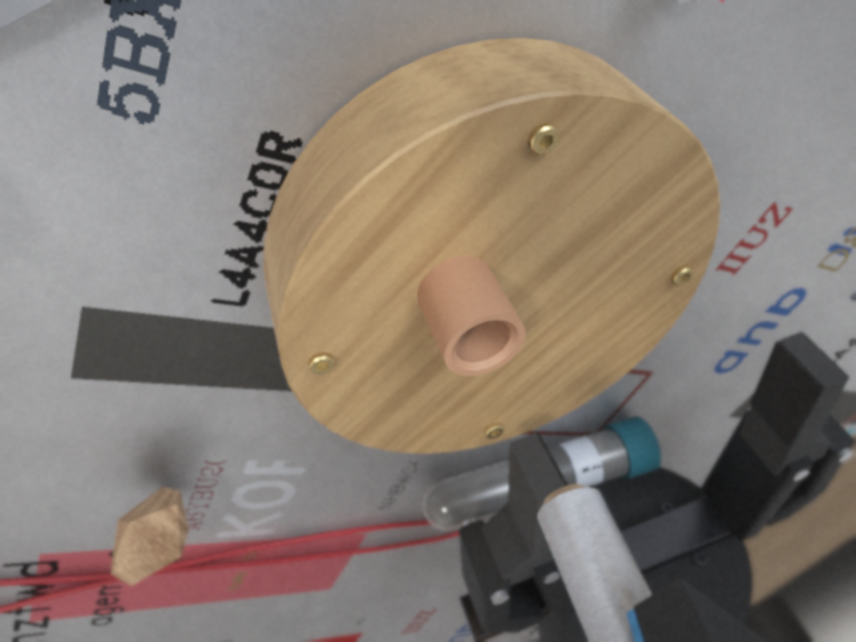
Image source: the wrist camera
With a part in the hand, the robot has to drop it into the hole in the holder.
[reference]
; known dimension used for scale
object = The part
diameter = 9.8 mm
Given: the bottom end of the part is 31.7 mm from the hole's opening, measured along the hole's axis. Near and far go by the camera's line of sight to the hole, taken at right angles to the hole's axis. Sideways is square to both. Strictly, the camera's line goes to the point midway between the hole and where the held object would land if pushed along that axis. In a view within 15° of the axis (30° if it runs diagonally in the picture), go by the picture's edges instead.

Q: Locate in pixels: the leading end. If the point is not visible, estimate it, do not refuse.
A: (564, 496)
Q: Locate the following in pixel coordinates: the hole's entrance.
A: (485, 346)
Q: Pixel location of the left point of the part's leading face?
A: (544, 505)
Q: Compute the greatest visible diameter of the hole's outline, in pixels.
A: 59
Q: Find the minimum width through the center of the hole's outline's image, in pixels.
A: 36
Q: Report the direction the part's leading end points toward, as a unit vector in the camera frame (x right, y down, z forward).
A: [-0.26, -0.69, 0.67]
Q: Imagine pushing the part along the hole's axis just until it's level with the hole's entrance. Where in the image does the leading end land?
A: (485, 345)
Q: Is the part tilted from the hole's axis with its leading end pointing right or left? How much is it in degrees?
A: 2.7° right
